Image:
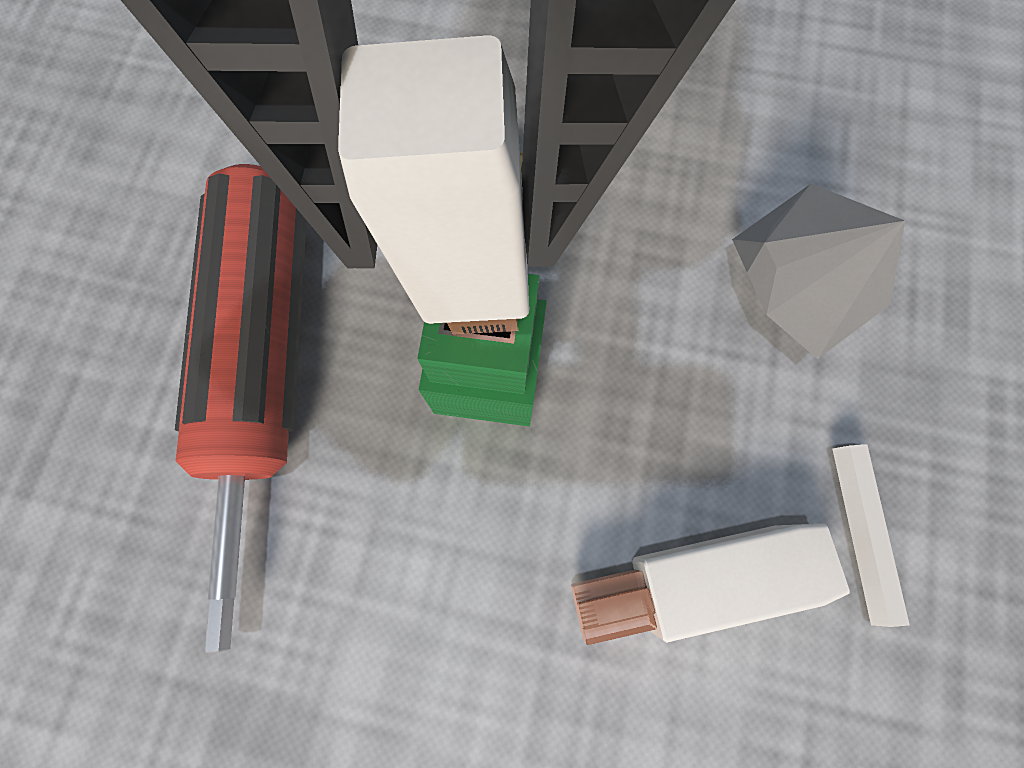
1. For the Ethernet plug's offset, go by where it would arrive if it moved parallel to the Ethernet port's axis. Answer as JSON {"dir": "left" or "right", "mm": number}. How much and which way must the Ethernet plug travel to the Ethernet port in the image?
{"dir": "left", "mm": 1}

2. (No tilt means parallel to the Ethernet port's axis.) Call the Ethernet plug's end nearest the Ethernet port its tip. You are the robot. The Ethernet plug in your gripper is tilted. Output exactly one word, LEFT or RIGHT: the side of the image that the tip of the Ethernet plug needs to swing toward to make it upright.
LEFT

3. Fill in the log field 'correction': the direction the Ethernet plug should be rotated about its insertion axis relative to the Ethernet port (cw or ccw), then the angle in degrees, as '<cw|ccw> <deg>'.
cw 10

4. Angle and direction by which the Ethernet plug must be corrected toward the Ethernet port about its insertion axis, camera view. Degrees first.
10° clockwise
